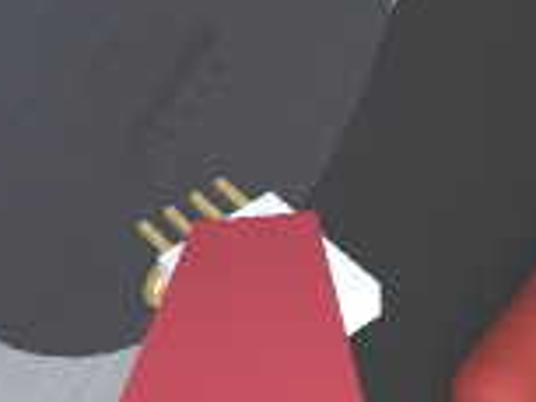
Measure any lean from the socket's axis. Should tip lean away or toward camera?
toward

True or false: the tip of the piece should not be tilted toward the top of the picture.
True

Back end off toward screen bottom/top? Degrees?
Toward screen bottom, 16°

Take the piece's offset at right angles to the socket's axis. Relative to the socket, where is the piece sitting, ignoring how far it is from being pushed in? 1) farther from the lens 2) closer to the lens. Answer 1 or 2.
2

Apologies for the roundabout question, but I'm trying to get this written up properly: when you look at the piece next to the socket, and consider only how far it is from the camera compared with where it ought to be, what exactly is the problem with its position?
It's too close to the camera

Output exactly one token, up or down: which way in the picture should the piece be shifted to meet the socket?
up

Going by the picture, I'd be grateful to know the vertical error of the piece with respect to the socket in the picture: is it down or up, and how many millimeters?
Down, 11 mm

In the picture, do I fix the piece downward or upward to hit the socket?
Fix it upward in the picture.

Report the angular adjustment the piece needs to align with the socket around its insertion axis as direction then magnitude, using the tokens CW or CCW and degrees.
CCW 18

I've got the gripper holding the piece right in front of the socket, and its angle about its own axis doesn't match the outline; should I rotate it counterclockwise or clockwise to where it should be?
Rotate it 18° counterclockwise.

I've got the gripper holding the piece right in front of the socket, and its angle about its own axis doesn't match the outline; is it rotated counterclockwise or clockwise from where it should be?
It's rotated 18° clockwise from where it should be.
